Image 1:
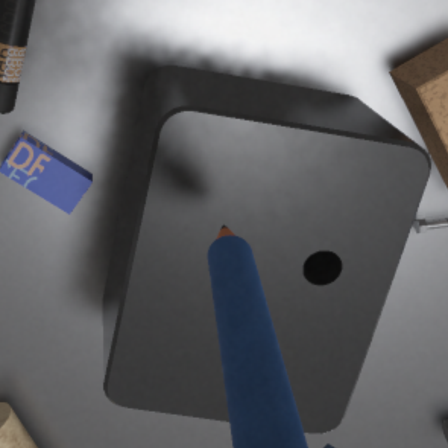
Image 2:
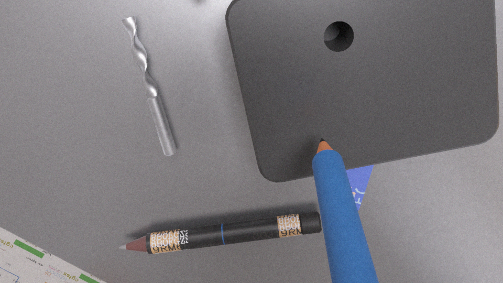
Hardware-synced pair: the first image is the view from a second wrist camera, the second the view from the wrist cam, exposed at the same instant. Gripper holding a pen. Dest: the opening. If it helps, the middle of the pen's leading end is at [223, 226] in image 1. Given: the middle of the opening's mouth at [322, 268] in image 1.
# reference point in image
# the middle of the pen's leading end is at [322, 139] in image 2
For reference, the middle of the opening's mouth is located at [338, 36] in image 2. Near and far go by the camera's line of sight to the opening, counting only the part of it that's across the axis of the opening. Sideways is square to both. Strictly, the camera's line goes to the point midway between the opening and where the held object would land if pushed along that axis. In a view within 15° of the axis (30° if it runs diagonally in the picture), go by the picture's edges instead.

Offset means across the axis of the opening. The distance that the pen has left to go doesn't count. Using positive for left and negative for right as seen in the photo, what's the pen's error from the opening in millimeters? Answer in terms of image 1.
+18.4 mm

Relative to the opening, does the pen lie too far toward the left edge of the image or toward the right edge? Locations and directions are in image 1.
It lies too far toward the left edge.

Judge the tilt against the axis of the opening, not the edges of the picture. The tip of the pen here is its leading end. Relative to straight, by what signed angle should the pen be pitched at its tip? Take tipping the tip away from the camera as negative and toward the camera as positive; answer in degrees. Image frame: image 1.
+6°

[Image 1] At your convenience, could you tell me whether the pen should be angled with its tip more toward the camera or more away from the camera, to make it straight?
Toward

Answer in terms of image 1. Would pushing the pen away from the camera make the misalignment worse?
No

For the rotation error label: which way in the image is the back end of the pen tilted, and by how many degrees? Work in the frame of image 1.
Left, 3°

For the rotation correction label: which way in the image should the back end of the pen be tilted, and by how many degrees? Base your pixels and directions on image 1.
Right, 3°
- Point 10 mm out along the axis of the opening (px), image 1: [333, 286]
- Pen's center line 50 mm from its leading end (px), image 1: [244, 323]
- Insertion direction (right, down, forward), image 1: [0.00, -0.35, 0.94]
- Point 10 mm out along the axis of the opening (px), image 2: [343, 40]
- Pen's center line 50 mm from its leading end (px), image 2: [340, 218]
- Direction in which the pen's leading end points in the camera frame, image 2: [0.03, -0.44, 0.90]
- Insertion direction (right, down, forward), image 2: [0.00, -0.34, 0.94]
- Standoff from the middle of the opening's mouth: 12.7 mm
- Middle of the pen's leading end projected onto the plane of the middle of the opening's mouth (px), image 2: [317, 128]
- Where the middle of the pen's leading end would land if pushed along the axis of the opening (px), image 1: [216, 206]

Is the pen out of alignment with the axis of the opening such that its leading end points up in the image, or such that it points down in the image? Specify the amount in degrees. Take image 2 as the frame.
Up, 6°

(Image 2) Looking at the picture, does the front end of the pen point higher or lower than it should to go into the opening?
higher
